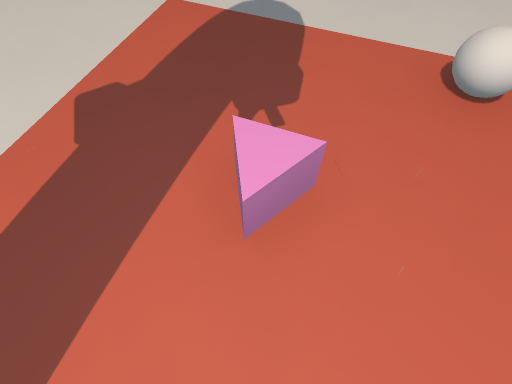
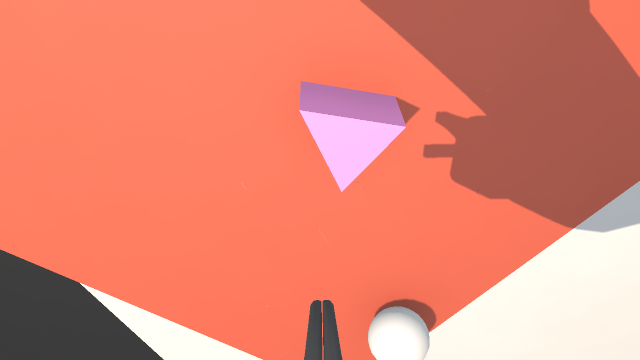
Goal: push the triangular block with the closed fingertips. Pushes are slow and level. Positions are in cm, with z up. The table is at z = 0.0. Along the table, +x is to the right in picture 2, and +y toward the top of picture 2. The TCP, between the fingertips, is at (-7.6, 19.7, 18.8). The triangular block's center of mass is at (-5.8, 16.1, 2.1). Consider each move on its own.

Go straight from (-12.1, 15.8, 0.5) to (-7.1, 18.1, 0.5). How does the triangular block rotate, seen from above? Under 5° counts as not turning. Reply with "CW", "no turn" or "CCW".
CW

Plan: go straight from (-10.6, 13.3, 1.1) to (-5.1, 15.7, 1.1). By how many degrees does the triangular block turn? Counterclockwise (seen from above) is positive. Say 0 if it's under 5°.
35

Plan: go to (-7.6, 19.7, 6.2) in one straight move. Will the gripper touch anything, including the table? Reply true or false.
false

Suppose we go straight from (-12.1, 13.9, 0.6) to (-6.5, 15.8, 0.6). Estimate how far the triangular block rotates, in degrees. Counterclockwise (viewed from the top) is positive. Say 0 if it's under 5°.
0

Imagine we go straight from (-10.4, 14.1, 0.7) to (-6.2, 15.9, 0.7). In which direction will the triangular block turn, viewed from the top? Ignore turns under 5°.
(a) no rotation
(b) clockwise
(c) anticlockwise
a

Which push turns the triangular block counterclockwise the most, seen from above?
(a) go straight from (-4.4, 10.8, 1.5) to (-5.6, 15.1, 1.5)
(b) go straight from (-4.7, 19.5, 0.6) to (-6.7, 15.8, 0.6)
(b)

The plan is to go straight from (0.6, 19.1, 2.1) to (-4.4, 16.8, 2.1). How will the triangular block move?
It slides, and turns clockwise by about 15° (seen from above).

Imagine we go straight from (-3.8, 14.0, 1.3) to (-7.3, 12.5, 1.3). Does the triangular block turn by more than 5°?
Yes.

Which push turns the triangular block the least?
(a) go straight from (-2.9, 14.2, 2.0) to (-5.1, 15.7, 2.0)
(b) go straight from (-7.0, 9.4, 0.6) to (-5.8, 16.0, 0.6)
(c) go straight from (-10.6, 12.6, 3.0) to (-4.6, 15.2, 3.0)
(a)

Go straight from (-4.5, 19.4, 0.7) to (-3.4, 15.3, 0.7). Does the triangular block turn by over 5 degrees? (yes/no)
yes

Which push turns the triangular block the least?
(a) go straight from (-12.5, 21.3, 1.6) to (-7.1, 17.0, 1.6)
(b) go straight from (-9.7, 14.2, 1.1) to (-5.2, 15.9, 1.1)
(a)
